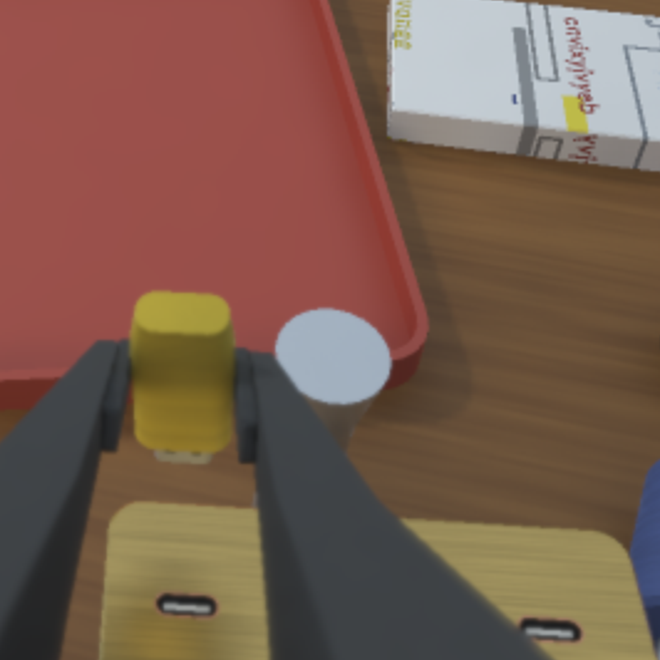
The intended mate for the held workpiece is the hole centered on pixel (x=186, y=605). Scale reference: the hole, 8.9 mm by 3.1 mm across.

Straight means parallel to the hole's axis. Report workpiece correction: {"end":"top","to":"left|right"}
{"end":"top","to":"right"}
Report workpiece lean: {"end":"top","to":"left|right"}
{"end":"top","to":"left"}
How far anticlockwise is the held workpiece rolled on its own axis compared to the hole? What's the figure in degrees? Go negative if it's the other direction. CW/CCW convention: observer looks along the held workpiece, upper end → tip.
-1
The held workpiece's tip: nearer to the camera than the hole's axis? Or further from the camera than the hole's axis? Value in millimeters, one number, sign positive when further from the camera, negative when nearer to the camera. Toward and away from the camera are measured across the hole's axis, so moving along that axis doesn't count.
+13.3
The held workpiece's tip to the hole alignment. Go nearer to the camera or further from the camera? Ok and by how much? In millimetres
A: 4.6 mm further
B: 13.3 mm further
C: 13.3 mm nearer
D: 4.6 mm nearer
C
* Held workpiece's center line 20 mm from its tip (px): [182, 381]
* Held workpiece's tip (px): [183, 455]
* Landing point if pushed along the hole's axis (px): [178, 518]
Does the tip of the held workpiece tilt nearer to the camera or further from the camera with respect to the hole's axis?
Further
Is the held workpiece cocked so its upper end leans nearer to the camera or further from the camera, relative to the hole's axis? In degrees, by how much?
4° nearer
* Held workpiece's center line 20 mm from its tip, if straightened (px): [190, 372]
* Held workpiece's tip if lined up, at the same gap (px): [192, 543]
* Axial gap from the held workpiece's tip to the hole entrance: 17.2 mm
